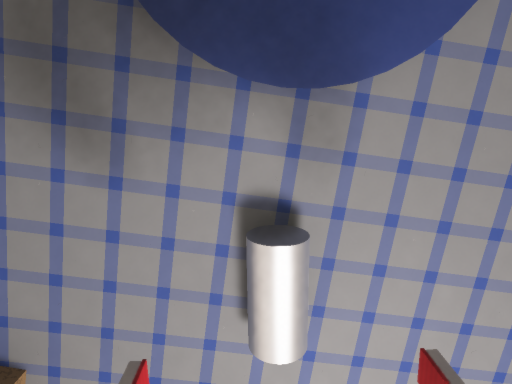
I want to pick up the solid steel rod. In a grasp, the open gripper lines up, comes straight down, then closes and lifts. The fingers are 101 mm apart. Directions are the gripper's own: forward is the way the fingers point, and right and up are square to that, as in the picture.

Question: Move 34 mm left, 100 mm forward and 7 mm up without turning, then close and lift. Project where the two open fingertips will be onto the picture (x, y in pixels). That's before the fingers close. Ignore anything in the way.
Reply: (139, 253) and (293, 248)

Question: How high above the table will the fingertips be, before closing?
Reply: 14 mm

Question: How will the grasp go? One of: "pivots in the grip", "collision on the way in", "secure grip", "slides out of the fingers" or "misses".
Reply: collision on the way in

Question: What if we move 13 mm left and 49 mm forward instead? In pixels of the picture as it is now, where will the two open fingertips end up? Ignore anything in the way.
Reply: (151, 305) and (347, 297)
